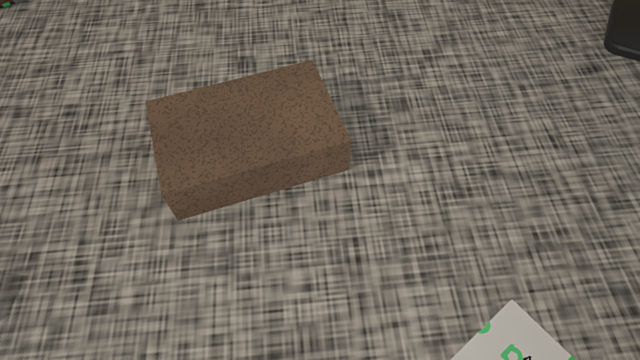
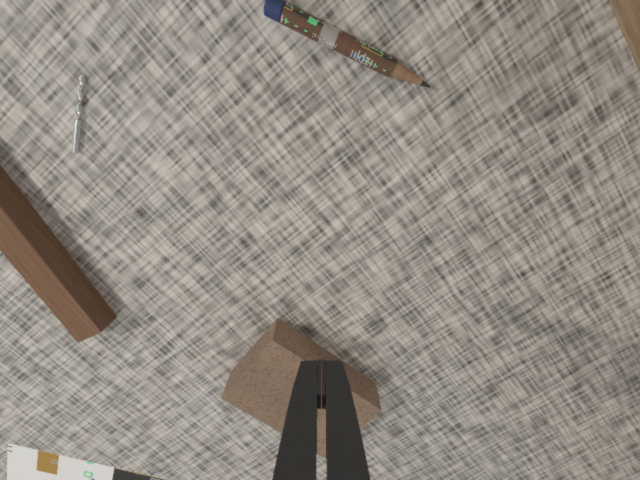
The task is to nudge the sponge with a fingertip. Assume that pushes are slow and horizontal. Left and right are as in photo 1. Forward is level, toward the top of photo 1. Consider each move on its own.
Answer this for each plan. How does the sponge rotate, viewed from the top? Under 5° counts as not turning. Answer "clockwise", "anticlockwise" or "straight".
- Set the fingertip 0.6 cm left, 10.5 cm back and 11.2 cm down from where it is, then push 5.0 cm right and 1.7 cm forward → straight
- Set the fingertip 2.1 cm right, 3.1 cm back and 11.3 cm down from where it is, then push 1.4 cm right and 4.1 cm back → anticlockwise
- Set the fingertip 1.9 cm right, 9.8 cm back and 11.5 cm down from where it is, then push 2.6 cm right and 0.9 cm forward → straight
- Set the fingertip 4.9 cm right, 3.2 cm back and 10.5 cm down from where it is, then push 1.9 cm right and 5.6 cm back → anticlockwise
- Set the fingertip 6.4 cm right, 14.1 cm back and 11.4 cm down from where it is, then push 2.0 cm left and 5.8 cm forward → clockwise
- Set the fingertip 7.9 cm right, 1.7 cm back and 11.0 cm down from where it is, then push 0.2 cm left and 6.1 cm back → anticlockwise
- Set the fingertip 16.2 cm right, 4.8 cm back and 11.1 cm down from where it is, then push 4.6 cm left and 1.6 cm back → straight
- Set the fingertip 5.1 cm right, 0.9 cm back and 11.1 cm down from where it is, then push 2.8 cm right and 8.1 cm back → anticlockwise
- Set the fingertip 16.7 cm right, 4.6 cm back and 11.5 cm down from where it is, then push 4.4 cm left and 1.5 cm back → straight
